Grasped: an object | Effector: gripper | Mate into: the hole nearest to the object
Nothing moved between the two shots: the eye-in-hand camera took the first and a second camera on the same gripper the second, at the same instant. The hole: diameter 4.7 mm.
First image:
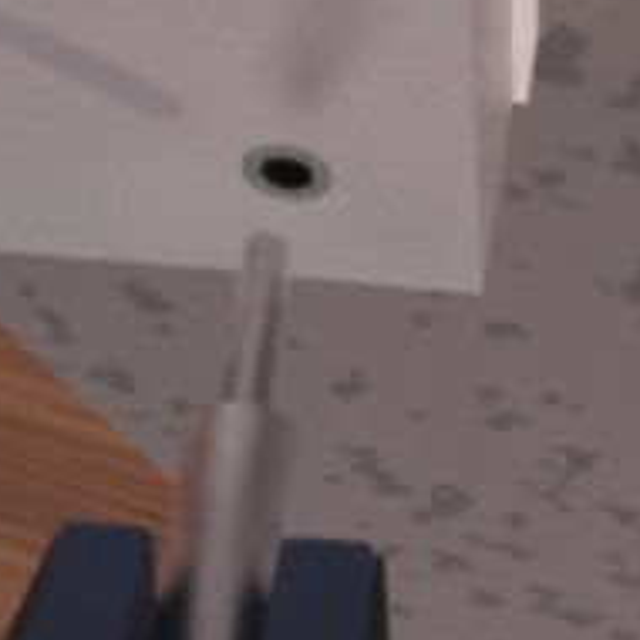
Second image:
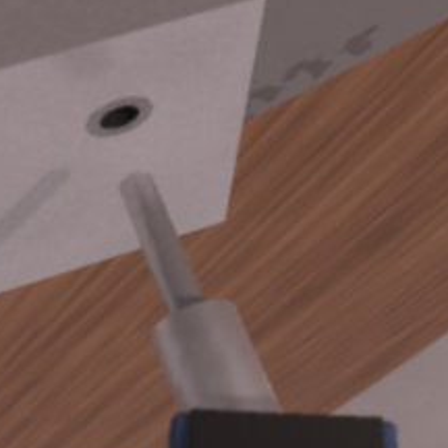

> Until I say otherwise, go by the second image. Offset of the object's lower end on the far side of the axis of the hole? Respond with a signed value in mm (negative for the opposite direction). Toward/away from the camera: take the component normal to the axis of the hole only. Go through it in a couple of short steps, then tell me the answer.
The second image: tip at (134, 178), hole at (119, 117)
The first image: tip at (268, 241), hole at (286, 173)
Let g be the gap along the axis, d the offset away from the second image's camera, and s the offset to the right in the second image
s ≈ -1.0 mm
In the second image it looks 6.8 mm out along the axis: 0.88 g + 0.47 d = 6.8
In the first image it looks -0.2 mm across the axis (right is positive): -0.91 d + 0.41 s = -0.2
Solving: g = 7.9 mm, d = -0.2 mm
Final answer: -0.2

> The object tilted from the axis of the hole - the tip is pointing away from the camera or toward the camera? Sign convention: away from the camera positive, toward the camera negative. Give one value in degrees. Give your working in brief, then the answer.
If it were straight, the object would be seen about 65° from end-on
It's seen about 60° from end-on
Its rear end leans 65 - 60 = 5° toward the camera, so its tip points away from the camera
Final answer: 5
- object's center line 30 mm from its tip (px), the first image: (224, 574)
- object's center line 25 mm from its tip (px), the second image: (218, 383)
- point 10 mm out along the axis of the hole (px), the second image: (149, 193)
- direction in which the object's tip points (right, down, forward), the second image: [-0.38, -0.77, 0.50]
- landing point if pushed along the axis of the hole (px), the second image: (110, 119)
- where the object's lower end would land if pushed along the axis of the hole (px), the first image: (285, 165)

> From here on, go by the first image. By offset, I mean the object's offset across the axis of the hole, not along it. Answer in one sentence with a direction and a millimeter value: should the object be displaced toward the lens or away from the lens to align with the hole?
It should be displaced 1.0 mm away from the lens.

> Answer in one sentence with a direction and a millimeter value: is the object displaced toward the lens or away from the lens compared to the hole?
It is displaced 1.0 mm toward the lens.
